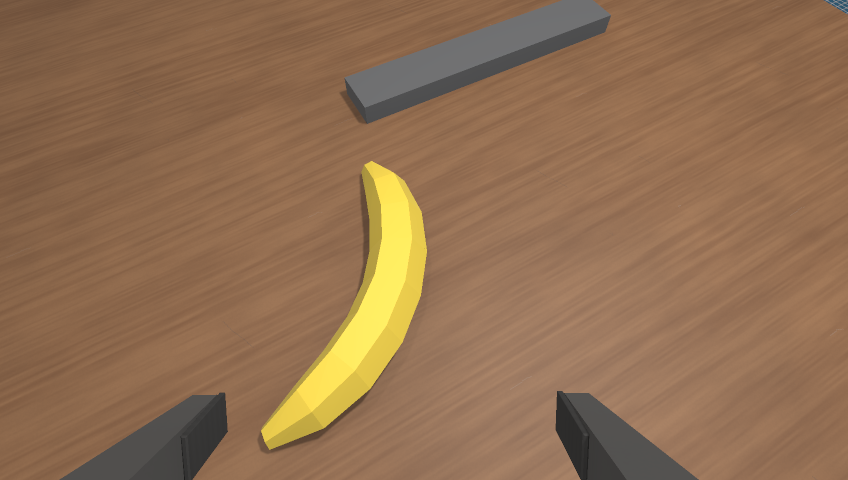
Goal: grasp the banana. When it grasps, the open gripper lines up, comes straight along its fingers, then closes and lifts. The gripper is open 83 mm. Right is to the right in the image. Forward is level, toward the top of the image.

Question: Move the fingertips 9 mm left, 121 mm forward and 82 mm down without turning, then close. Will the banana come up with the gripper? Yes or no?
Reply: No

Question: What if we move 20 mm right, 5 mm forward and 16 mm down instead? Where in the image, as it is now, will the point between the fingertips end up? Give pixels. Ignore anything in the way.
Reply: (464, 405)

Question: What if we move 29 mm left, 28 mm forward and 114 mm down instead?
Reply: (347, 405)

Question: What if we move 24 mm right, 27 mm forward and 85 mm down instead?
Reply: (460, 391)

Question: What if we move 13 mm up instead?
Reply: (388, 398)

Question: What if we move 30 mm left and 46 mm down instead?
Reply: (308, 442)

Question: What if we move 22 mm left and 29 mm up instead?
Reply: (271, 378)

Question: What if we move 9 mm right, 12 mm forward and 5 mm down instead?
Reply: (426, 370)
